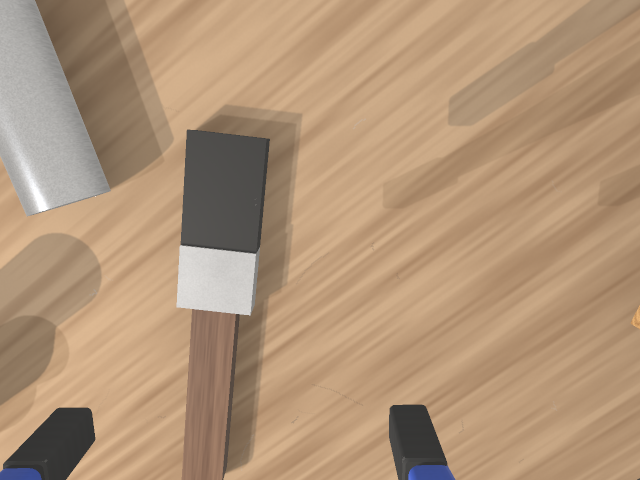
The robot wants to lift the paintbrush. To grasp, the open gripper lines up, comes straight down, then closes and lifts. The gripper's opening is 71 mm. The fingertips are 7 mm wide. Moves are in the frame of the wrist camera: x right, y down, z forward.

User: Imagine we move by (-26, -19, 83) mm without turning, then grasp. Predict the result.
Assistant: It's held firmly, and lifts cleanly.

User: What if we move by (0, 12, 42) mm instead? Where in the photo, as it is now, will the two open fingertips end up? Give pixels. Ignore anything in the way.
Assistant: (154, 411) and (370, 409)

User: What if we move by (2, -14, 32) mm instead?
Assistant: (150, 338) and (380, 336)

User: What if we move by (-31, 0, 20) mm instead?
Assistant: (18, 396) and (268, 394)
